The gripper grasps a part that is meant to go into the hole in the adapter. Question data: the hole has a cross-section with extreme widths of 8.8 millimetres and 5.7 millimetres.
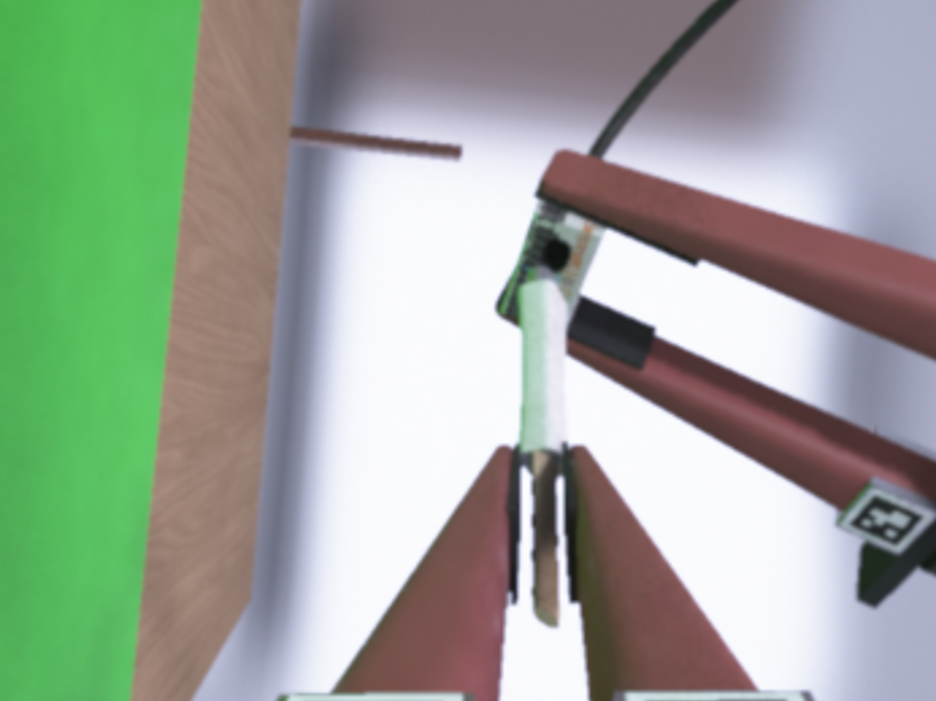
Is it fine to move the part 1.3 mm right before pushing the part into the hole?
Not yet. Tilt the part's rear end 13° left and 9° closer to the camera, pivoting on its tip. Roll it 36° clockwise, as seen from its rear end. Then make that move, and slide it straight in.
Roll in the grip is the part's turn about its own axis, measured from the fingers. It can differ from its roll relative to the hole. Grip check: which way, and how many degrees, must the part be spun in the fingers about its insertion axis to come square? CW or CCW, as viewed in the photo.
CW 21°
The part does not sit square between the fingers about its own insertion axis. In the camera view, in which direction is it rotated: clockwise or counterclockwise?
Counterclockwise
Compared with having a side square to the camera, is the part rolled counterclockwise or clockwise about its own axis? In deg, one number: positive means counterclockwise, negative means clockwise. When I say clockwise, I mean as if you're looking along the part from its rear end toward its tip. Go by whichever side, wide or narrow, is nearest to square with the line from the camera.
+20
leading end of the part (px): [542, 278]
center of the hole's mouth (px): [555, 255]
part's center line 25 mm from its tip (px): [543, 381]
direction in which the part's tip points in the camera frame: [0.00, -0.81, 0.58]
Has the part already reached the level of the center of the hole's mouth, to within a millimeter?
no
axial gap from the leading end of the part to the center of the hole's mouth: 8.5 mm
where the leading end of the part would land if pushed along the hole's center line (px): [549, 253]
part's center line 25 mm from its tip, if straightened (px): [517, 362]
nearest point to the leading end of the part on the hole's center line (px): [548, 281]
